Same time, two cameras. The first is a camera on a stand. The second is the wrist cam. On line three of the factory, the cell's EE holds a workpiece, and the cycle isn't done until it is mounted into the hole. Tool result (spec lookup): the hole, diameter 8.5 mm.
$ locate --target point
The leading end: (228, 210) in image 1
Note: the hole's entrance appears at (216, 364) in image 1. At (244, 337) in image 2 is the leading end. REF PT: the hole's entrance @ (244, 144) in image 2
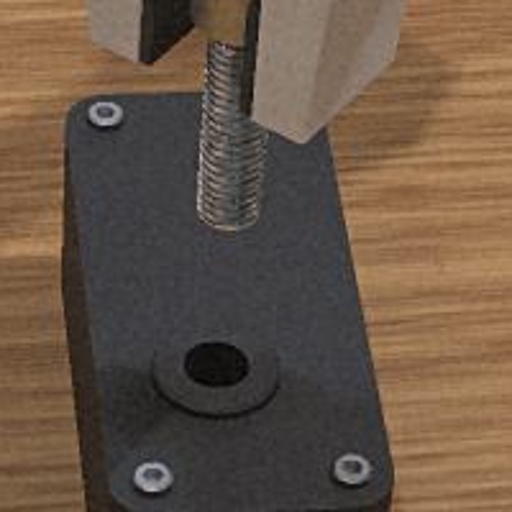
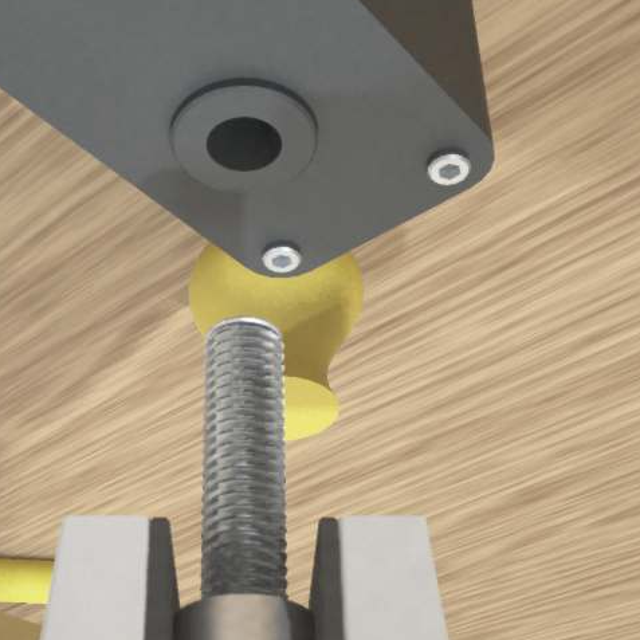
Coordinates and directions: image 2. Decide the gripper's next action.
It's lined up and straight, so slide it straight in.
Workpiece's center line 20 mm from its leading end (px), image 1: (238, 81)
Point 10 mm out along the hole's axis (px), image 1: (220, 307)
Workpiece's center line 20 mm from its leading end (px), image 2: (244, 516)
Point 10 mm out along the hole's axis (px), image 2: (244, 213)
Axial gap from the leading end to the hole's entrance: 2.62 cm
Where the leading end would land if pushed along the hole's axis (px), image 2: (244, 145)
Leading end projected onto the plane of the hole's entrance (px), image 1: (216, 364)
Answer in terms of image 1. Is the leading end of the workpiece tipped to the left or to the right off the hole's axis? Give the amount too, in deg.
0.0°
